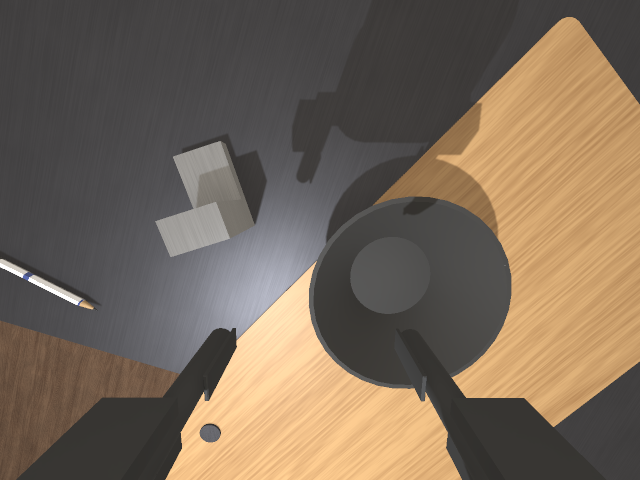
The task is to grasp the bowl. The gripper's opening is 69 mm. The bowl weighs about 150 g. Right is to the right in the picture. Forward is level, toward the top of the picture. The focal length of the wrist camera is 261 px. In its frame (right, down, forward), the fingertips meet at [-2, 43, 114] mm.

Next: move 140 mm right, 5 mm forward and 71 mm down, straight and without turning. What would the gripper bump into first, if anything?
Nothing
